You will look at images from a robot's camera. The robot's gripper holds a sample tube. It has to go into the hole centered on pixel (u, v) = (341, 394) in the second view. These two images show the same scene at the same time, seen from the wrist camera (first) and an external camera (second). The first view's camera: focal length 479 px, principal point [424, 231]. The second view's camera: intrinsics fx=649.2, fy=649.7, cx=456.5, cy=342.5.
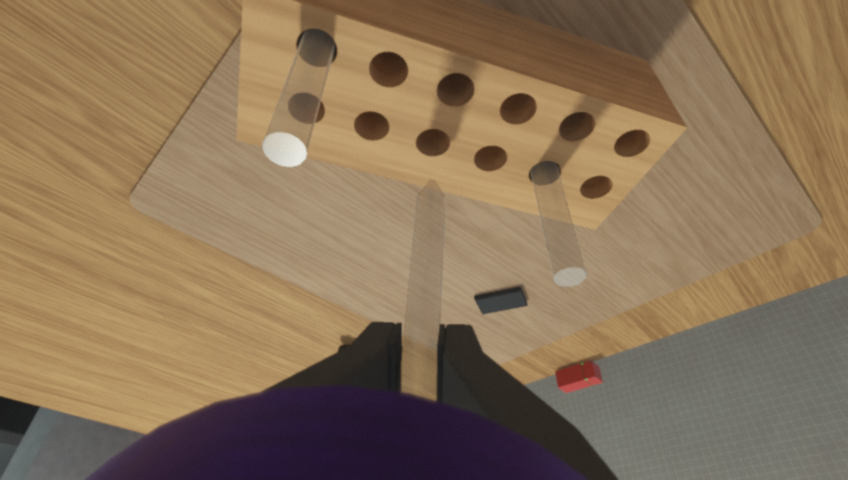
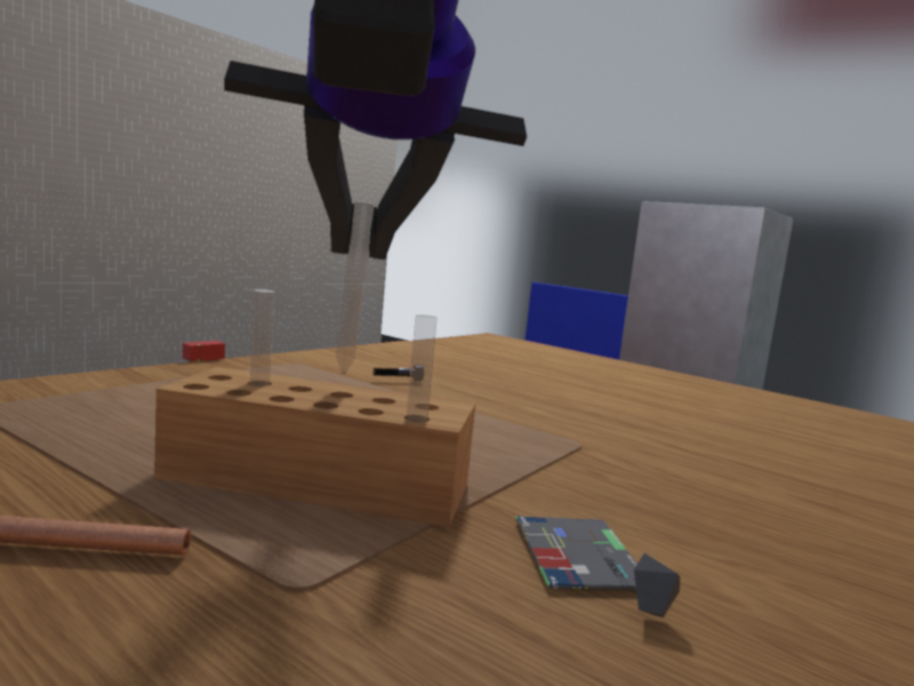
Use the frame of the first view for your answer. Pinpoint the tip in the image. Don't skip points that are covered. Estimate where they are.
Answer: [432, 181]
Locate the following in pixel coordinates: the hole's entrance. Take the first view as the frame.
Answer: [432, 143]
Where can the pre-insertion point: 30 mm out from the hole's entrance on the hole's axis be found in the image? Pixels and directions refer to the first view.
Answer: [433, 201]
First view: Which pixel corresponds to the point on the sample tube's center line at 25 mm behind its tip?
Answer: [428, 233]
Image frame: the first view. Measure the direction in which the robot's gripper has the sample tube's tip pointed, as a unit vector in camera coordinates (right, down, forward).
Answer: [0.06, -0.75, 0.66]
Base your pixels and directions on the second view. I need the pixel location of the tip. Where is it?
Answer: [343, 373]
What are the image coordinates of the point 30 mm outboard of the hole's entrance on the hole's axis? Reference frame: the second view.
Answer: [345, 338]
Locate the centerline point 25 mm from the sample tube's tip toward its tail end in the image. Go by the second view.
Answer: [349, 327]
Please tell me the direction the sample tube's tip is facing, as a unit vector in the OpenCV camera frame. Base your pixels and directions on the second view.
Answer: [-0.15, 0.98, 0.15]
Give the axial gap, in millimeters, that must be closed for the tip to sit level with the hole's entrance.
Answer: 9.1 mm
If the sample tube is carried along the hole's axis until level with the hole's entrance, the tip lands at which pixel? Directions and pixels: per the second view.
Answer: [342, 389]
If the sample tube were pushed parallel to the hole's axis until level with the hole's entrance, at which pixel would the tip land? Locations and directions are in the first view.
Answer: [432, 165]
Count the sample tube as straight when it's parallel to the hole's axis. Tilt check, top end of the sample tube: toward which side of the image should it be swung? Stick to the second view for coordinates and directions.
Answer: Left
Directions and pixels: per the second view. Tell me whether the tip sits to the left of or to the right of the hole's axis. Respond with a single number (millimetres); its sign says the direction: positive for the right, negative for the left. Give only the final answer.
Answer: 0.1
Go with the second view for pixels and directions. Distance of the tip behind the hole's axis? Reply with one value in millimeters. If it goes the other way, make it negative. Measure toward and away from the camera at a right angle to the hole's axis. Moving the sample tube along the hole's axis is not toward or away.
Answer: 10.6
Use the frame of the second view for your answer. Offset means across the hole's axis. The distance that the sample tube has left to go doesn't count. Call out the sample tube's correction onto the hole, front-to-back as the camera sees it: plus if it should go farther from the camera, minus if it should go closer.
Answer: -10.6 mm
